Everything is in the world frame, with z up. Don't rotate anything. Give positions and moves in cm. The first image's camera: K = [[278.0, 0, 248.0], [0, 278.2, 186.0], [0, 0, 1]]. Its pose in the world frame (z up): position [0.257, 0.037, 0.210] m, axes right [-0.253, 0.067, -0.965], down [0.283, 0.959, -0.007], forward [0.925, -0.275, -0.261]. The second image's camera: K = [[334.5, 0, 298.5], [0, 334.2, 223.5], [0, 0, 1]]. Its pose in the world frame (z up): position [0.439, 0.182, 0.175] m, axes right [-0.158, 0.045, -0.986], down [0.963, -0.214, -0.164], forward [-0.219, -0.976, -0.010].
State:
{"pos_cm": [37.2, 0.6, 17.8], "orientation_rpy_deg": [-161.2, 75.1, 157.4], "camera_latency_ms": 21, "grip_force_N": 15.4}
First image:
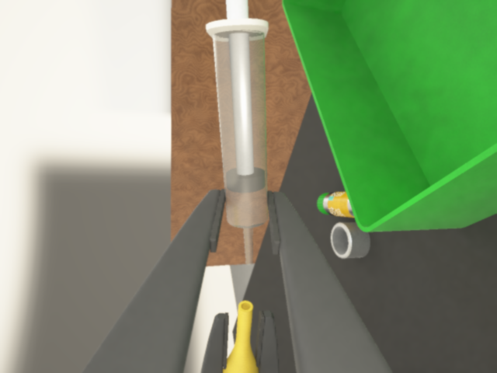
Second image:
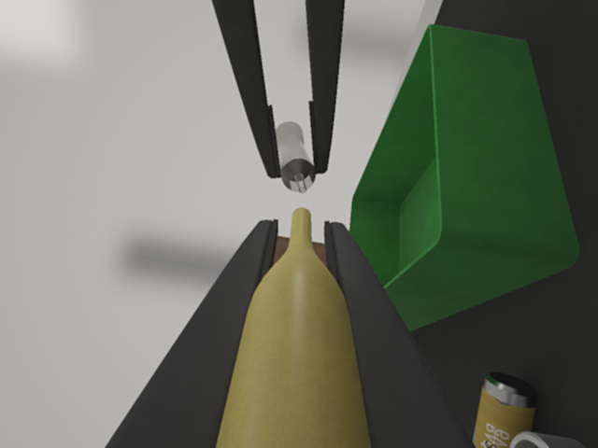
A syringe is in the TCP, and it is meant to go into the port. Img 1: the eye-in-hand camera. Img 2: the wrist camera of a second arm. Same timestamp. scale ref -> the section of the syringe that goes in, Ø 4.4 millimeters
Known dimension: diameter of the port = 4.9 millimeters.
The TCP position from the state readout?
[37.2, 0.6, 17.8]
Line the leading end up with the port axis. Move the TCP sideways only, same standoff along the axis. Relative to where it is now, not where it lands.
[0.0, 0.0, 0.0]
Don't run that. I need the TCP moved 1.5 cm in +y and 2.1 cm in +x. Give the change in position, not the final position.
[2.1, 1.5, 0.0]
